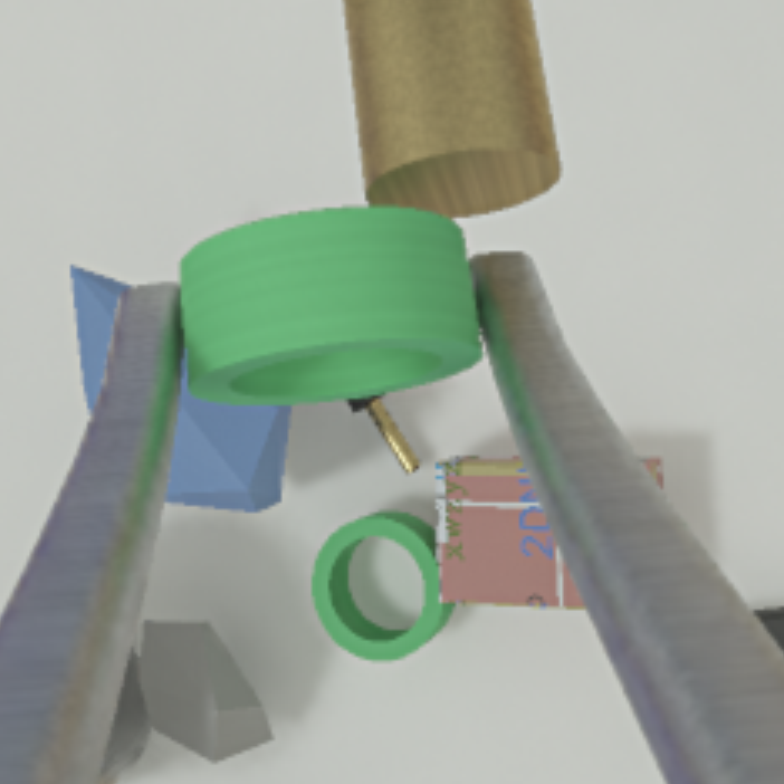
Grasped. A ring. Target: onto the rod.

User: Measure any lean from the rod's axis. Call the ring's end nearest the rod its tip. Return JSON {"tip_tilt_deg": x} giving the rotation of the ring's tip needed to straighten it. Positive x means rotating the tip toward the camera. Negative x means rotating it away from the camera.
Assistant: {"tip_tilt_deg": -2}

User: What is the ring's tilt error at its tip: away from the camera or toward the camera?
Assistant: The tip is off by 2° toward the camera.

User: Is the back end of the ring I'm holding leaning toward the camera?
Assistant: No.

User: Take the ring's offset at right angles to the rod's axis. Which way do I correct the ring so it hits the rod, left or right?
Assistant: right

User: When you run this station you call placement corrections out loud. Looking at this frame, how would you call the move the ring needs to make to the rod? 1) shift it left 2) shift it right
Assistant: 2
